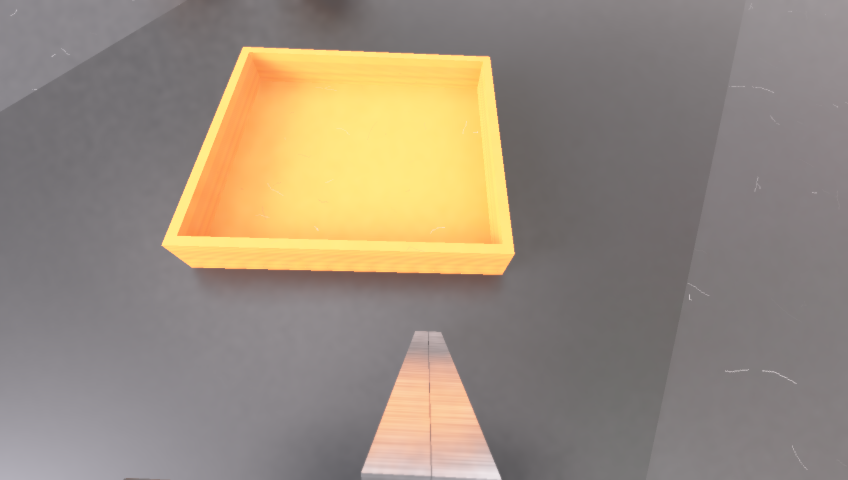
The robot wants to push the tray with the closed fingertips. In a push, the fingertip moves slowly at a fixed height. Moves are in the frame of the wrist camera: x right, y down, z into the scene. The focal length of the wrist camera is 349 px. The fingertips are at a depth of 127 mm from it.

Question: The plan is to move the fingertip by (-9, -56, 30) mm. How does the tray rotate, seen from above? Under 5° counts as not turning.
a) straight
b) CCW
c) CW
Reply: b

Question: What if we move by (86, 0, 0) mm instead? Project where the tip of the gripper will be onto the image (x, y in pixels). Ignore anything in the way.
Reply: (664, 336)

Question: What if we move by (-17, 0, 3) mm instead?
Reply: (382, 334)
